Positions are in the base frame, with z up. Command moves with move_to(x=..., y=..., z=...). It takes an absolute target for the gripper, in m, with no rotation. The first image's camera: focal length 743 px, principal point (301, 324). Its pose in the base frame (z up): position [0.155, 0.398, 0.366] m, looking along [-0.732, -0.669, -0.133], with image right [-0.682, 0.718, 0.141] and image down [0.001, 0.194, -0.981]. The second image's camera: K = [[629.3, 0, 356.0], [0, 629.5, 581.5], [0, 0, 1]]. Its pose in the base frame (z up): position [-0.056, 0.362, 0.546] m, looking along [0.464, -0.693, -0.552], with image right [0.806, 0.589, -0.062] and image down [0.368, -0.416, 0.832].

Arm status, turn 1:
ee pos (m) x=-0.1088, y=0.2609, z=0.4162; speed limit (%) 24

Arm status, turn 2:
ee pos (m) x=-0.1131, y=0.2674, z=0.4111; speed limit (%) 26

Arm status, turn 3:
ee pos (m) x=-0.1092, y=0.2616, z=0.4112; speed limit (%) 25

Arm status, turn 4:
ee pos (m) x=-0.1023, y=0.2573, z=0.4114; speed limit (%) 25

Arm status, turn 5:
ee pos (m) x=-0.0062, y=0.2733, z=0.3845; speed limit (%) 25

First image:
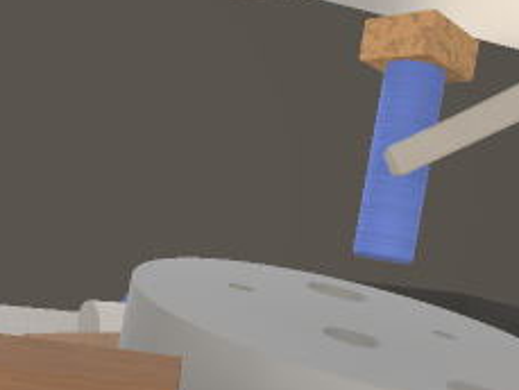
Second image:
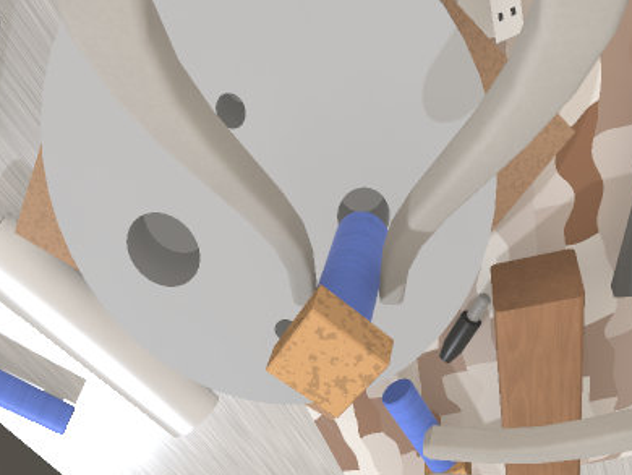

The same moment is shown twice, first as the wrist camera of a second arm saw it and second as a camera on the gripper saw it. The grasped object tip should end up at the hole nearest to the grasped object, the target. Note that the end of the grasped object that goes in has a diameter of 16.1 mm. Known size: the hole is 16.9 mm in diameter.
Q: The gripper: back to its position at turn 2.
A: move_to(x=-0.1131, y=0.2674, z=0.4111)
